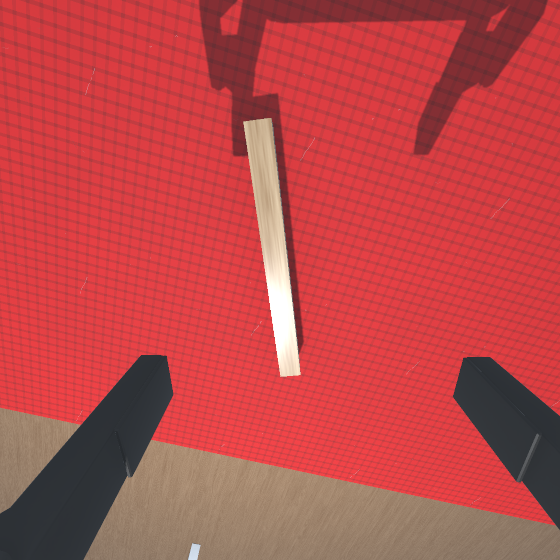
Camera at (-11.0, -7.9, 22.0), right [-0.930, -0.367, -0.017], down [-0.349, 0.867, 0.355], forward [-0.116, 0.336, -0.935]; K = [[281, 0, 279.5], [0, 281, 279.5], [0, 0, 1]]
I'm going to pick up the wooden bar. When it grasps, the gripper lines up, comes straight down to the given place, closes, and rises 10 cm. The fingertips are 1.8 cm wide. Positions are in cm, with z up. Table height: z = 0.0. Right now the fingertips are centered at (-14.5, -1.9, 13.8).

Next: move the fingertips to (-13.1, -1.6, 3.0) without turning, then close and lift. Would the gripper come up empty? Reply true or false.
true
